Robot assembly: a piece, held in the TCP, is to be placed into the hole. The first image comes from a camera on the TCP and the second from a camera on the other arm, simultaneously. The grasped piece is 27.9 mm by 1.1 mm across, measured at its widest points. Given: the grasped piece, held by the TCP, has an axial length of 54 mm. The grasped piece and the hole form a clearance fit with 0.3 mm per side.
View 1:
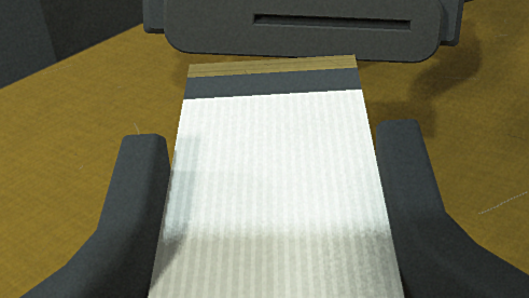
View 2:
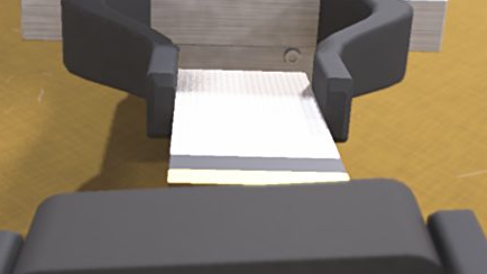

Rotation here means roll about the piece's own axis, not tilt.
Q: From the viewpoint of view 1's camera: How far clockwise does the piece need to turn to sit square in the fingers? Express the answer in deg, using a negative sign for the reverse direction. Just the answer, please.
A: 0
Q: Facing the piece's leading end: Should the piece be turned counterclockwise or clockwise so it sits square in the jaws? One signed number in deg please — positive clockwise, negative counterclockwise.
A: 0
